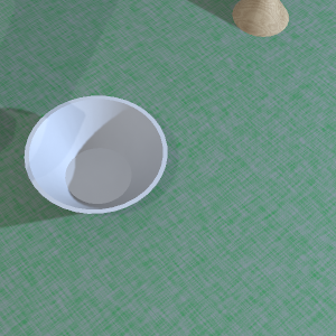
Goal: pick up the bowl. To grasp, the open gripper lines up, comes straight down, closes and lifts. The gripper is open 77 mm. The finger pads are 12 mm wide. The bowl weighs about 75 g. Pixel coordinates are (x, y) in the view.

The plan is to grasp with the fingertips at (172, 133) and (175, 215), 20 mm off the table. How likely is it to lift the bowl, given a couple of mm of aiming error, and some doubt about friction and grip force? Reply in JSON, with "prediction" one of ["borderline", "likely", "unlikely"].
{"prediction": "unlikely"}
